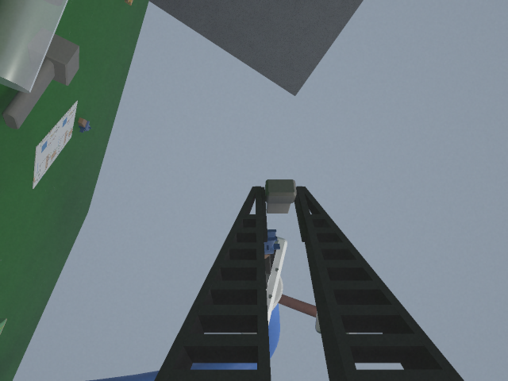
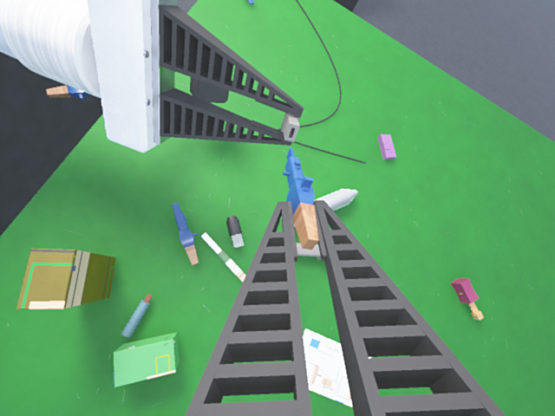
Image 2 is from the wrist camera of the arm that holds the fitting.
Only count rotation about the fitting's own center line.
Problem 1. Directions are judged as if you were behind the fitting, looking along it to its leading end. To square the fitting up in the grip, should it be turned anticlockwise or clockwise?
Anticlockwise

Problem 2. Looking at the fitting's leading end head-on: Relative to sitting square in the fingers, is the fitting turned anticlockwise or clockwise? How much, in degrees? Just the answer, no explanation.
20.4° anticlockwise

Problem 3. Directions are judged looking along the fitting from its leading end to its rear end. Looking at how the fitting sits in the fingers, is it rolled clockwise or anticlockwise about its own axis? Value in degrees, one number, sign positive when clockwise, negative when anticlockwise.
-20.4
